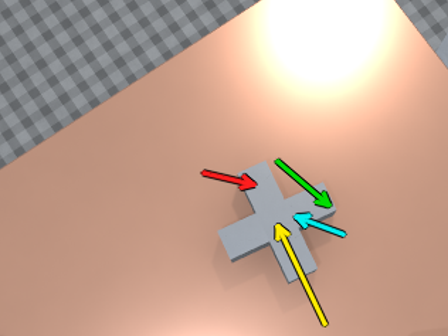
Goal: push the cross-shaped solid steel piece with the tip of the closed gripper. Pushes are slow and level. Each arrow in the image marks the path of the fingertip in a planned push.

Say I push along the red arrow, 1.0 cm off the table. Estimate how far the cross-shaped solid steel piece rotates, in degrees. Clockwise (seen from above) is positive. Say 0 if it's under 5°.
12
